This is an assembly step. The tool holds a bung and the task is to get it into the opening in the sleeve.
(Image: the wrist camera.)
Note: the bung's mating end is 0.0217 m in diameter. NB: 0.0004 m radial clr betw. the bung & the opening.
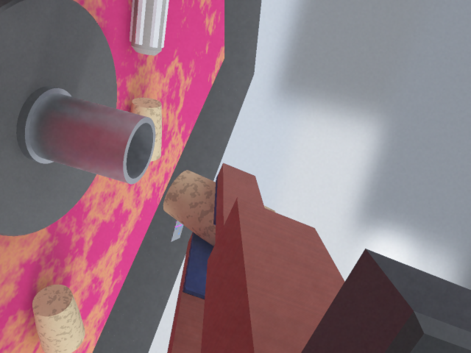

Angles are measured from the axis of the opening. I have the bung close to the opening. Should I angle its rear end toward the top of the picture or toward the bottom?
Top

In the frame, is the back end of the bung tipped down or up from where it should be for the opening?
down

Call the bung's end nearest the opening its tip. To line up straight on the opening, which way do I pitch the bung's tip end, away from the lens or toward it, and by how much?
Toward the lens, 6.2°

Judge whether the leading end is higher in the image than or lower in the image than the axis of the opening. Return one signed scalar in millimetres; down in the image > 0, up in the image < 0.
11.1

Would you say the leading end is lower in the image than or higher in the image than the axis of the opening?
lower

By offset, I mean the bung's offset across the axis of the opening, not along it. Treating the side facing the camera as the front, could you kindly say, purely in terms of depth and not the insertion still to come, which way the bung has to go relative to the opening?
Toward the front

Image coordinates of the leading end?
[177, 191]

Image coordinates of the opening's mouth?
[140, 151]

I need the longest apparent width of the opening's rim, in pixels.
57 px

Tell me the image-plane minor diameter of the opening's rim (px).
23 px

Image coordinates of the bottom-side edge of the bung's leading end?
[166, 211]

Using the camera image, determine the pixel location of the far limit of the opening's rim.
[150, 154]

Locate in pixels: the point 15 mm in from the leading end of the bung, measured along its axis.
[210, 209]

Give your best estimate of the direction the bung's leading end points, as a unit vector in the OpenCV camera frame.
[-0.86, -0.46, 0.23]

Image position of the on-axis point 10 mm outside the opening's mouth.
[164, 157]

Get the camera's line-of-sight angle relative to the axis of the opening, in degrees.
67.6°

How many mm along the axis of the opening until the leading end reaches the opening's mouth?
17.9 mm

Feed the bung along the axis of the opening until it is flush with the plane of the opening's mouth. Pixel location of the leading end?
[135, 178]
